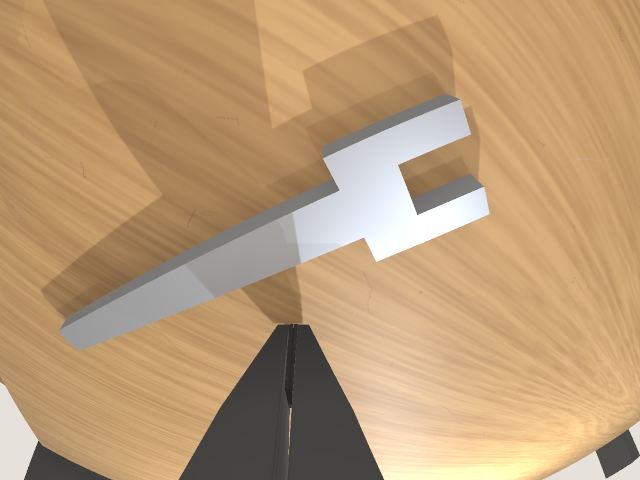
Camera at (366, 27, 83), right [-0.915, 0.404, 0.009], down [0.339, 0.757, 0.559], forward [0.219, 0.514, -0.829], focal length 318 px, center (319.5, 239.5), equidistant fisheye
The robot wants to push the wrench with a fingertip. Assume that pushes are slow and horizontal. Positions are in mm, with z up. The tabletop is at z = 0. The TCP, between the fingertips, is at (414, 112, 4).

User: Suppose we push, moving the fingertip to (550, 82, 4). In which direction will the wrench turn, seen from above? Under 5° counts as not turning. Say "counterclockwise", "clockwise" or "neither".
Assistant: neither

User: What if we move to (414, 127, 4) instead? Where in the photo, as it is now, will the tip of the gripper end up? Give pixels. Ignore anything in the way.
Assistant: (311, 355)

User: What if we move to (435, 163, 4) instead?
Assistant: (302, 399)

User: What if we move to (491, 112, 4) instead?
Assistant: (158, 366)
